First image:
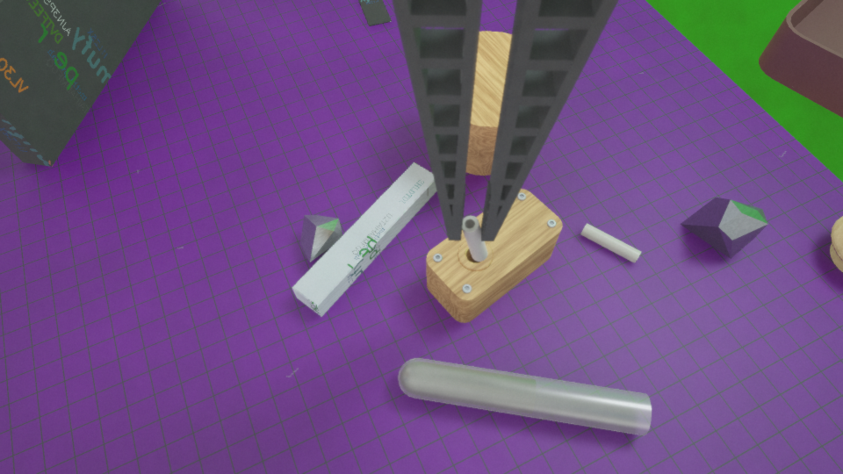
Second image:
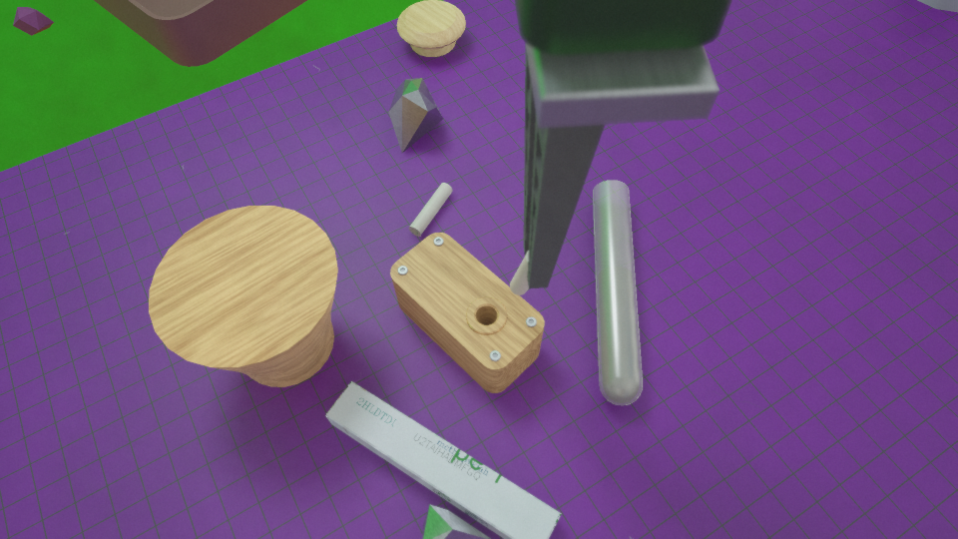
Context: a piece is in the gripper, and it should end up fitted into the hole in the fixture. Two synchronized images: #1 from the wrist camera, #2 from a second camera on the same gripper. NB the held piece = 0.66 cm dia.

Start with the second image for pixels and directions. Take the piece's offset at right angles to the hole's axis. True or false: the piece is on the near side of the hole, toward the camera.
False

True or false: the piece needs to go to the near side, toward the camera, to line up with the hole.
True

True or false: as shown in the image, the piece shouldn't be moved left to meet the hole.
False

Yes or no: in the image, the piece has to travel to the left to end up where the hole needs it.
Yes

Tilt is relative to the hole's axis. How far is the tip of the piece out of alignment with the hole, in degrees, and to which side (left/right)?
9 degrees, left

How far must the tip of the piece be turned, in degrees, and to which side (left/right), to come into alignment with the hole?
9 degrees, right

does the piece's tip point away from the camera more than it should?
yes

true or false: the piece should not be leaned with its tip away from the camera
true
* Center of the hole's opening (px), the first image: x=475, y=254
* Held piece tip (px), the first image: x=479, y=253
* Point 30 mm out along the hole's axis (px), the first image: x=481, y=218
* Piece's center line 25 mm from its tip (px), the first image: x=471, y=229
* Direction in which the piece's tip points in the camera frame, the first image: [0.22, 0.39, 0.89]
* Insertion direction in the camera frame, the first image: [0.01, 0.51, 0.86]
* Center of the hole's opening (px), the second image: x=486, y=314
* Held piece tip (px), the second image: x=518, y=286
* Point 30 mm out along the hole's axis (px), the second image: x=486, y=275
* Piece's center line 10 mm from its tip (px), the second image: x=524, y=277
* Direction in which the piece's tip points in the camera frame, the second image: [-0.13, 0.33, 0.93]
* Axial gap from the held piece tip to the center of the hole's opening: 21 mm
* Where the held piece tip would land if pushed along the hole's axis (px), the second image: x=516, y=313
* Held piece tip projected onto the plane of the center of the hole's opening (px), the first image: x=475, y=277

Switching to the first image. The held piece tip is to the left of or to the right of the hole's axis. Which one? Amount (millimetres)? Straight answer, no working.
Right, 2 mm

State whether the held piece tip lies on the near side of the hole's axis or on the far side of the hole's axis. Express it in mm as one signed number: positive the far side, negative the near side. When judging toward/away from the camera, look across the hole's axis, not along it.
-11

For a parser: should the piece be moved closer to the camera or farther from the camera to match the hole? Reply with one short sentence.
It should be moved farther from the camera.
